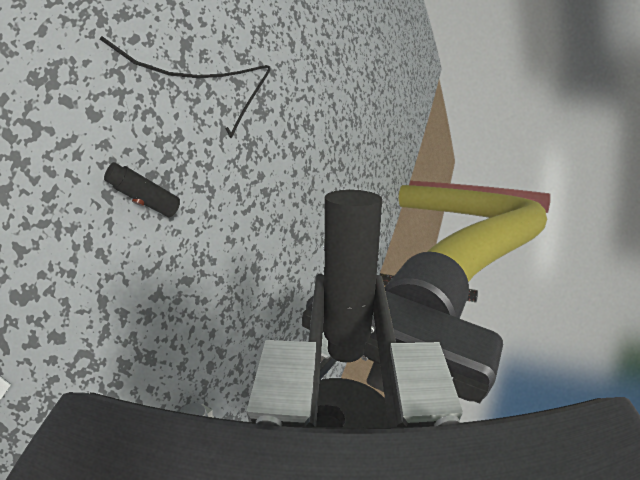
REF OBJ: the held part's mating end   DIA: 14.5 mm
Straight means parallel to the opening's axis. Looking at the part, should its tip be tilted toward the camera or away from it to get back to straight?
away

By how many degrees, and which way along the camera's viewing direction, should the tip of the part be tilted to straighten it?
2.4° away from the camera

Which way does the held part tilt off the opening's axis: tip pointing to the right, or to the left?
Right

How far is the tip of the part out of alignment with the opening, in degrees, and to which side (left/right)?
4.6 degrees, right

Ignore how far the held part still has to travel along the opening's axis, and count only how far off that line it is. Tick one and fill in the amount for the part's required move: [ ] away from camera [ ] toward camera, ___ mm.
Toward camera, 2.7 mm
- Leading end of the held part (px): (346, 350)
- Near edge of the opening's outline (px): (325, 431)
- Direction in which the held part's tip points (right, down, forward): [0.00, 0.91, 0.41]

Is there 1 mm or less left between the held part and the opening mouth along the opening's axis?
No
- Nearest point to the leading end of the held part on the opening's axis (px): (338, 354)
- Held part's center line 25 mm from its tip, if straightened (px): (354, 300)
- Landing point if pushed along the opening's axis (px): (334, 414)
